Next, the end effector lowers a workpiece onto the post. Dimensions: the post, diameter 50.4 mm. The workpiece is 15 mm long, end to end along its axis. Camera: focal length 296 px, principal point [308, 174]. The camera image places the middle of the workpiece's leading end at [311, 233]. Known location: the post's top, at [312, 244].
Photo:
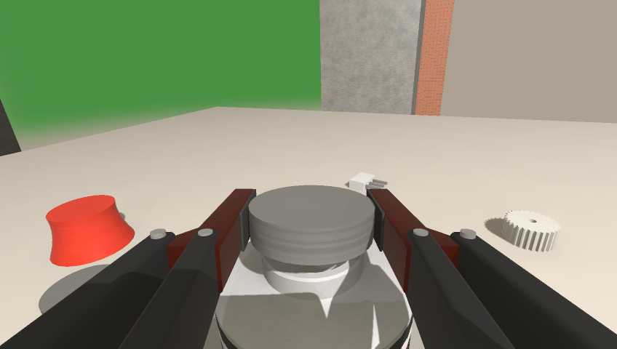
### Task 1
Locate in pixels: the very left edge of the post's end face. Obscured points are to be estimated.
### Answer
[263, 246]

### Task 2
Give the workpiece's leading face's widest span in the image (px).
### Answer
122

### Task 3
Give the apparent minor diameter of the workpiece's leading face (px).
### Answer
55

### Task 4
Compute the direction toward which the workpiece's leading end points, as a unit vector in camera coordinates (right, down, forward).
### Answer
[0.00, 0.97, 0.25]

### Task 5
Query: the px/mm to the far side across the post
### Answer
1.2

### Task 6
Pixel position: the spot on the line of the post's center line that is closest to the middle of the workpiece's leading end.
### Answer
[311, 227]

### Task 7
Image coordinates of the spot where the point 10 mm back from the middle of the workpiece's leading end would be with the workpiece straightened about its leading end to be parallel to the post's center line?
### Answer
[310, 214]

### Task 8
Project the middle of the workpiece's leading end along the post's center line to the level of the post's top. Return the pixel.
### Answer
[312, 250]

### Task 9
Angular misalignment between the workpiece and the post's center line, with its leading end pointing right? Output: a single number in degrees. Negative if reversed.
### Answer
-2.0

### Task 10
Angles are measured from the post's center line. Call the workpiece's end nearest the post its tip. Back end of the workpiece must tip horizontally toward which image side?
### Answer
Left

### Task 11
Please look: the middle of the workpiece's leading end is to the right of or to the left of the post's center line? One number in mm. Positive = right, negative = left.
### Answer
-0.2

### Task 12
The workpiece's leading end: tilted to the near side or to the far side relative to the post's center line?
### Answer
Near side

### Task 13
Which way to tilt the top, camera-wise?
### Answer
Toward the camera.

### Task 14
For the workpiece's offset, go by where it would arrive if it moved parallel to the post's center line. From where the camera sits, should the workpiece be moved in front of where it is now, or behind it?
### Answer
behind
